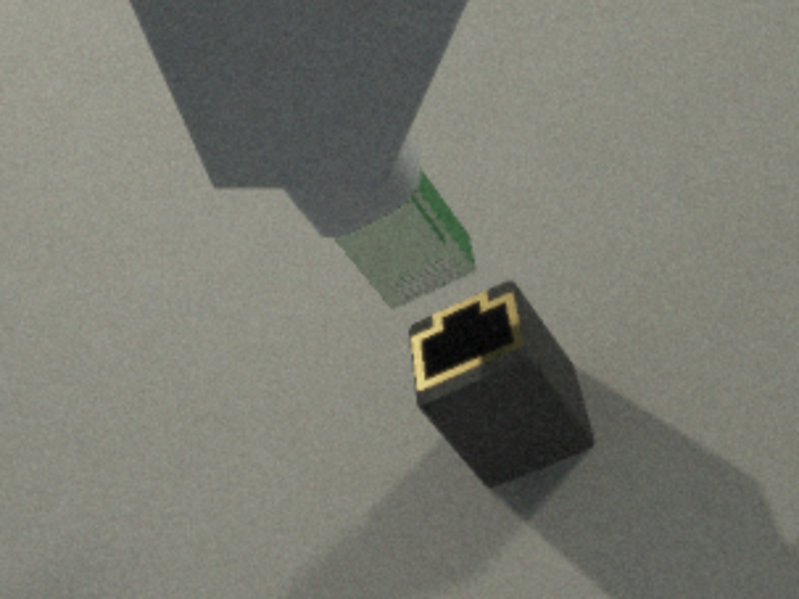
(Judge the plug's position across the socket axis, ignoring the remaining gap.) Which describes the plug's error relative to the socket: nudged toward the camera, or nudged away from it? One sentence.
It's nudged away from the camera.
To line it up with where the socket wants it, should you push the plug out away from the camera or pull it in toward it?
Pull in
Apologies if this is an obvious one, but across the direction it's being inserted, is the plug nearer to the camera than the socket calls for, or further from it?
further
